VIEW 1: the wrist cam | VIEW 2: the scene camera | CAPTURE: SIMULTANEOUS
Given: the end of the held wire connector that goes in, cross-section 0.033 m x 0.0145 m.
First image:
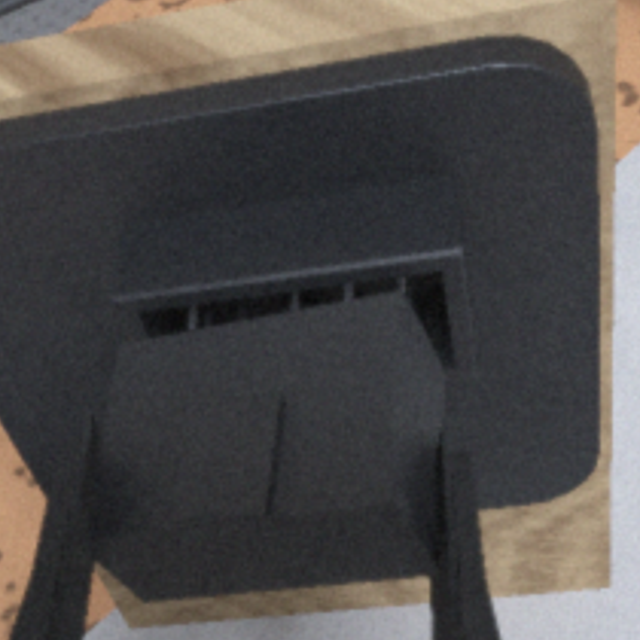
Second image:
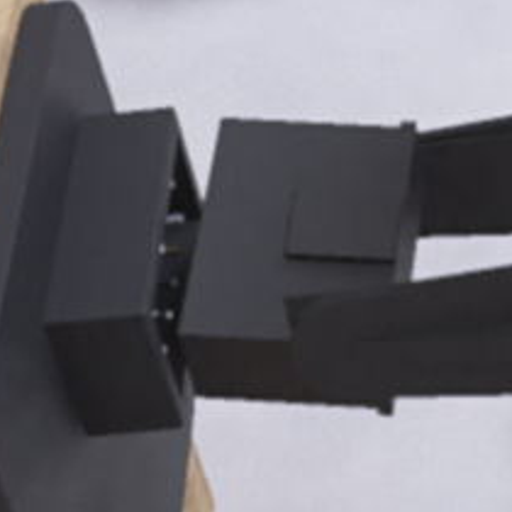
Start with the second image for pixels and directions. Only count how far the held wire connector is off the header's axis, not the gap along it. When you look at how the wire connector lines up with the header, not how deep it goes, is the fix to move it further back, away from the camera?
Yes

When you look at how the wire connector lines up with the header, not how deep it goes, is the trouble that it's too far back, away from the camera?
No

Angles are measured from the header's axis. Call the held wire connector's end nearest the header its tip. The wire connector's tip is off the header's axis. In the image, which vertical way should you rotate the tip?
Down

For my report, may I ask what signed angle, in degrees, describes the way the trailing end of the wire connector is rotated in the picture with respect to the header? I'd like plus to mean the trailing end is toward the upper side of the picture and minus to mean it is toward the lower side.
-9°

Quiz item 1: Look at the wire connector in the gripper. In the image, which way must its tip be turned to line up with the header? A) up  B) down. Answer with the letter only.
B
